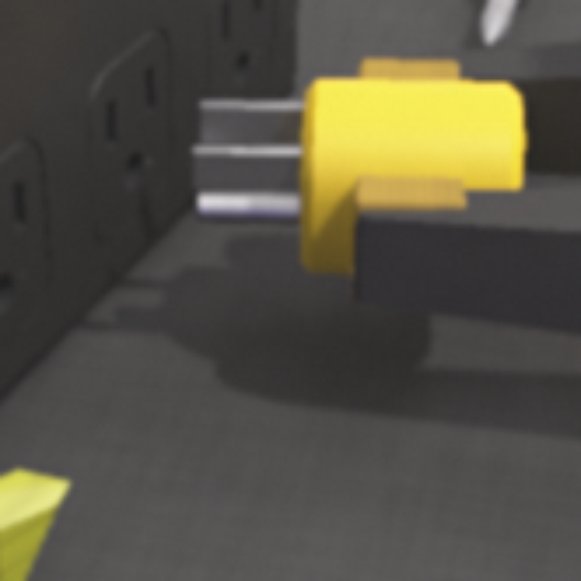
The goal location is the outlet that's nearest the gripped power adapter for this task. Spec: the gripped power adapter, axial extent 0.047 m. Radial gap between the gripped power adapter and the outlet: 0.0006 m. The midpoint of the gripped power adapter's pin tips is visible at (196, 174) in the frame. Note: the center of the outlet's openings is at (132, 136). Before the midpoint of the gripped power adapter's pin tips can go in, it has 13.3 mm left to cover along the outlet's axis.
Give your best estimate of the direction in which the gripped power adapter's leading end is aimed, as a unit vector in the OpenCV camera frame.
[-1.00, -0.04, 0.07]
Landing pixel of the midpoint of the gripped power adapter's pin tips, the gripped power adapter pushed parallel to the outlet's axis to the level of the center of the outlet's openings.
(118, 155)
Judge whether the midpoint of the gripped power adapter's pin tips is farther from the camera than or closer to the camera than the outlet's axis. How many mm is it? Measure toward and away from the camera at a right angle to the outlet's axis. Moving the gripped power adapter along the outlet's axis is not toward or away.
3.4 mm closer
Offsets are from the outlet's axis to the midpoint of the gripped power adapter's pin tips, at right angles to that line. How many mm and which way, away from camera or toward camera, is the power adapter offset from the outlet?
3.4 mm toward the camera.
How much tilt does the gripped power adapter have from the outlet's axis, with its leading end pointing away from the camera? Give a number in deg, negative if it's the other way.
-18
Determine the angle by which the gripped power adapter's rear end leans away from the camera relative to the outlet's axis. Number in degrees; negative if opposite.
18
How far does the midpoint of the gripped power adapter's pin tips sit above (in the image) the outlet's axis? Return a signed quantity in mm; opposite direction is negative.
-3.3
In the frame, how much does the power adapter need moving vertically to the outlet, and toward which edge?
3.3 mm, toward the top edge
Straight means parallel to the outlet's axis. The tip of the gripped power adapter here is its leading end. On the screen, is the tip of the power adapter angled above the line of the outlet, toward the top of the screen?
No
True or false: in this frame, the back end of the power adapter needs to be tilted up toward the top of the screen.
False
